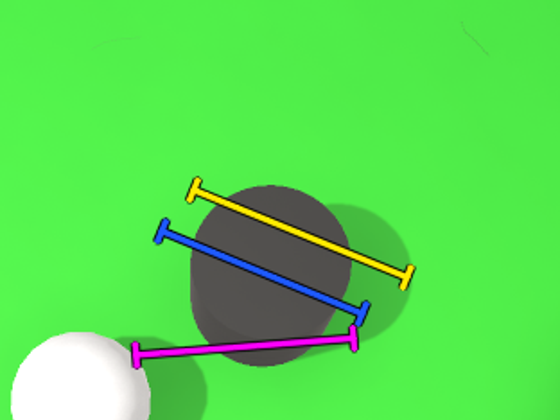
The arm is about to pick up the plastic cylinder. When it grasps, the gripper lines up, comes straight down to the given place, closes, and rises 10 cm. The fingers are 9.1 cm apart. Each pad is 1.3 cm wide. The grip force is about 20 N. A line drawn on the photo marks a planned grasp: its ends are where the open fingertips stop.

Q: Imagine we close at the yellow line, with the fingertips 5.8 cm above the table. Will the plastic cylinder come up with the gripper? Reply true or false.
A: false
